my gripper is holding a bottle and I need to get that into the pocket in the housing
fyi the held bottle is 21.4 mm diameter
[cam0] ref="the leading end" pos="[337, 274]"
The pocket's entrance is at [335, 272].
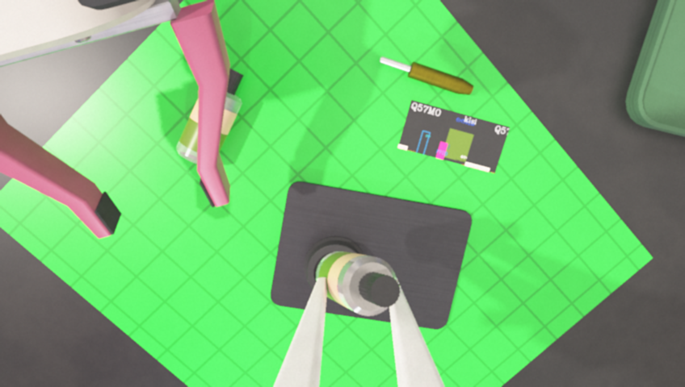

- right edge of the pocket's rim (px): [357, 270]
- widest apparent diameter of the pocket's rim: 44 px
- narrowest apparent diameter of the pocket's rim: 41 px
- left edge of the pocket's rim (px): [313, 275]
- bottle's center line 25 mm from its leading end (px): [356, 281]
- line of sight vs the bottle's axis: 18 deg
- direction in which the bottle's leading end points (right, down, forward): [-0.31, 0.07, 0.95]
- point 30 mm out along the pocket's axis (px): [338, 293]
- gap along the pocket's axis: 52.4 mm
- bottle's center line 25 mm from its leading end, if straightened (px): [340, 297]
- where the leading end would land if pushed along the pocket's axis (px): [333, 241]
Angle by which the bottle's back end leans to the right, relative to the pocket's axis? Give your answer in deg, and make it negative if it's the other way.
16
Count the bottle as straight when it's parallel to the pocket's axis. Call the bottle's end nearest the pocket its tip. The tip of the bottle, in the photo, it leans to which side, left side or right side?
left
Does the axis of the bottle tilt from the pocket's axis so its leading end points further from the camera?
yes
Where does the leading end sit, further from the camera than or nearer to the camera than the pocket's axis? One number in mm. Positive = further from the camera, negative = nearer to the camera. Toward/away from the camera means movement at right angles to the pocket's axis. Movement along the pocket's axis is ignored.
-18.7
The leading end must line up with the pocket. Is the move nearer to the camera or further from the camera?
further
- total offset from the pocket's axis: 18.8 mm
